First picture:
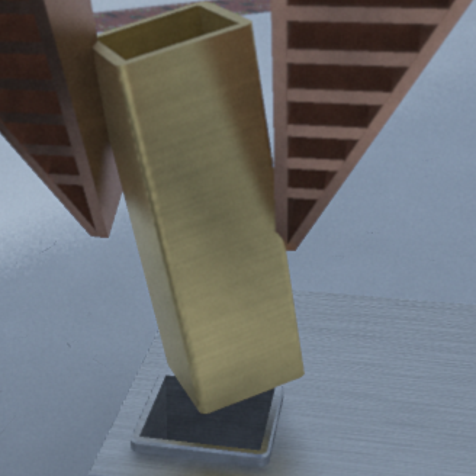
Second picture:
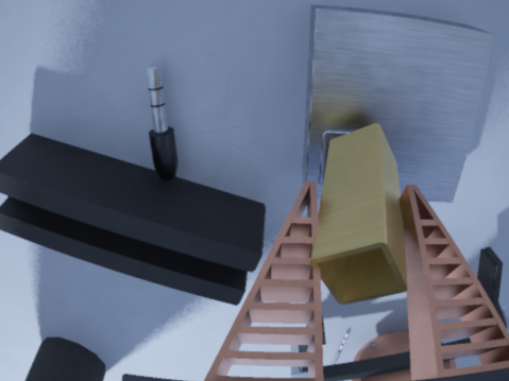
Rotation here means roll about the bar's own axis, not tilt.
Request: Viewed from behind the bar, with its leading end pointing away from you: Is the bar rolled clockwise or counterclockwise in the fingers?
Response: Counterclockwise
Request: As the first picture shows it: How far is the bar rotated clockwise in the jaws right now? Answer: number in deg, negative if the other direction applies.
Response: -32
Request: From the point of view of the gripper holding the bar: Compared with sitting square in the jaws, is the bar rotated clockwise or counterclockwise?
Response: Counterclockwise
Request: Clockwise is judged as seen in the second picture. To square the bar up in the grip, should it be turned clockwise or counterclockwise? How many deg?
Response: Clockwise, 32°
